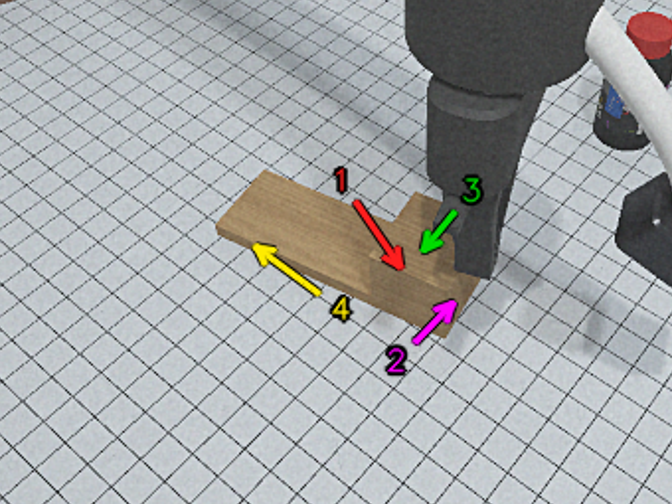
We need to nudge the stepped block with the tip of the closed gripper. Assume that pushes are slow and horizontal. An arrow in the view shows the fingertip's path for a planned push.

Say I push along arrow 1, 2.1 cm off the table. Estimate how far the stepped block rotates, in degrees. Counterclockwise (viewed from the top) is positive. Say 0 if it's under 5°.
0
